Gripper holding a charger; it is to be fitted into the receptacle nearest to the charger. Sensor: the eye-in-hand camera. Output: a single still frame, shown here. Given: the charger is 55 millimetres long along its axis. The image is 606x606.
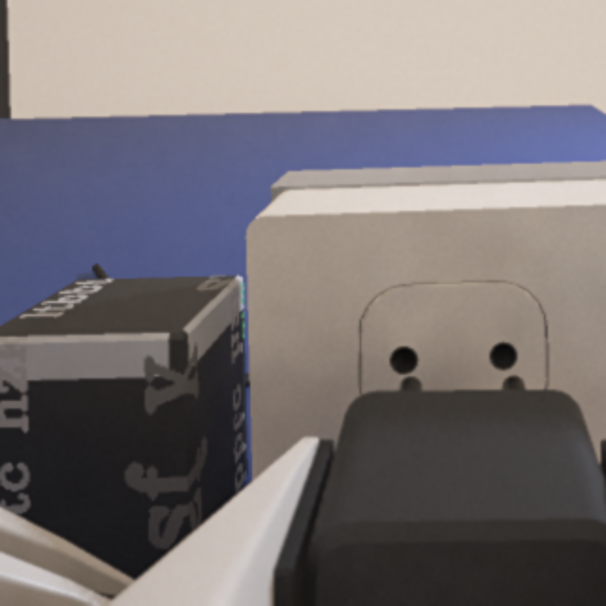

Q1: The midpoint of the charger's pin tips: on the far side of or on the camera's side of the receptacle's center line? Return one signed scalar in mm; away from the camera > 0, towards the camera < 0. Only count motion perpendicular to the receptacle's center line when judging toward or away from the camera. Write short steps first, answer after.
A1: Tip at [462, 386], receptacle at [453, 358]
Gap along the axis ≈ 4.8 mm
Pushed straight in, it lands at [461, 375]
Its miss has a component of 17.9 px away from the camera
Scale that way ≈ 5.22 px/mm
Offset = 17.9 / 5.22 = 3.4 mm
So: +3.4

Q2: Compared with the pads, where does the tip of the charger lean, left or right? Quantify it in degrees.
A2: left, 2 deg

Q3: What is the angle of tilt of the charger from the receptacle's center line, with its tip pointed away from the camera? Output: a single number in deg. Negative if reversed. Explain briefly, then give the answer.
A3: If it were straight, the charger would be seen about 23° from end-on
It's seen about 24° from end-on
Its tail end leans 24 - 23 = 1° away from the camera, so its tip points towards the camera
So: -1

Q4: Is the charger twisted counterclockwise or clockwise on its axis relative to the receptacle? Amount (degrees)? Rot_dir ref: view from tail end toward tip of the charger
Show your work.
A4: Across its tip, its midline runs from [399, 386] to [524, 385]
Matched to the receptacle, that would run from [399, 388] to [524, 383]
So it's rolled about 2° clockwise
So: clockwise, 2 deg
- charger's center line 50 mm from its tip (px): [468, 560]
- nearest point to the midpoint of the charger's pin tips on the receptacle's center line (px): [454, 368]
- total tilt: 1 deg
